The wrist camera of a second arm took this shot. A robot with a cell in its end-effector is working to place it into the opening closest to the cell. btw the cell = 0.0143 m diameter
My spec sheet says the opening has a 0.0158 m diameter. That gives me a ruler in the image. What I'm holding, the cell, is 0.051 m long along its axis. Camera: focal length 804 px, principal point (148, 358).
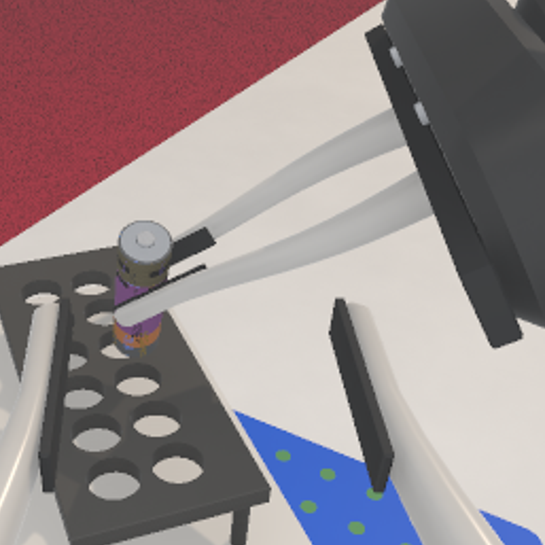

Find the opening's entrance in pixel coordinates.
(137, 378)
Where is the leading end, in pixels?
(135, 338)
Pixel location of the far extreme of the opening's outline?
(137, 363)
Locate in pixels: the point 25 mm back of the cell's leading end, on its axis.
(140, 294)
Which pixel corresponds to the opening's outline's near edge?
(137, 395)
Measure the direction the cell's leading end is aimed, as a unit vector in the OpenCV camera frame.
[-0.07, 0.48, 0.87]
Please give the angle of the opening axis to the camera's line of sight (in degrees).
48
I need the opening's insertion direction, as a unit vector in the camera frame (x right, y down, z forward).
[0.00, 0.76, 0.64]
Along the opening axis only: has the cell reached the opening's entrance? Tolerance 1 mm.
no
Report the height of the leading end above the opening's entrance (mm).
14.0
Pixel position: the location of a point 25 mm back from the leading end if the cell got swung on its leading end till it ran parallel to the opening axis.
(134, 271)
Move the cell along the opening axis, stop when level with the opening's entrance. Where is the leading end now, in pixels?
(136, 372)
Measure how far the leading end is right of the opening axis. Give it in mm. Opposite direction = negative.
-0.4
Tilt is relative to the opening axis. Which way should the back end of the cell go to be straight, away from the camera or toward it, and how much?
Away from the camera, 21 degrees.
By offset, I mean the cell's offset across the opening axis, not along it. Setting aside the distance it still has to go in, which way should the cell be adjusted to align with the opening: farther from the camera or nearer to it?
Nearer
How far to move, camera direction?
3.3 mm toward the camera.
